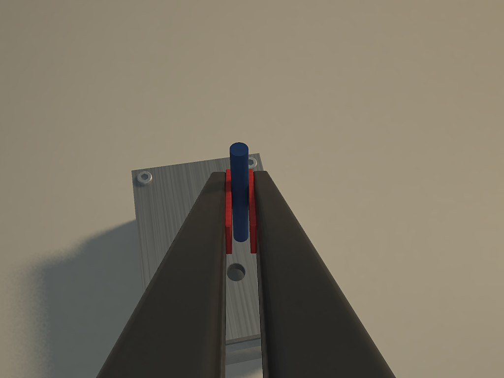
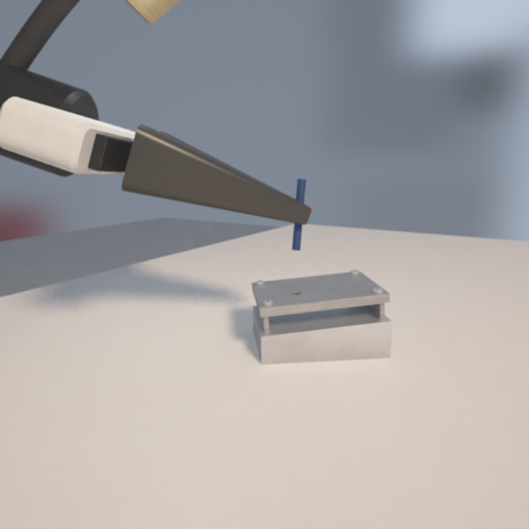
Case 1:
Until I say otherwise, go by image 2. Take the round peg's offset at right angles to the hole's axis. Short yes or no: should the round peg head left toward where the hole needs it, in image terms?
Yes
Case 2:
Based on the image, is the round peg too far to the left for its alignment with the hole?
No
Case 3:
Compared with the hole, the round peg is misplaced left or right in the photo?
Right
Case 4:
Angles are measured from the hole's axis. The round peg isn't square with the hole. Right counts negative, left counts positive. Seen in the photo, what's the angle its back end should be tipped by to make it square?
8°
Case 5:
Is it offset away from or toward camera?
Toward
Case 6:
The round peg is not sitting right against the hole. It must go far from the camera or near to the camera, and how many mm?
Far from the camera, by 1.0 mm.
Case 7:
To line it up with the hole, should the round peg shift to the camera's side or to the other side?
the other side
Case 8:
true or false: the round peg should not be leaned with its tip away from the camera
false
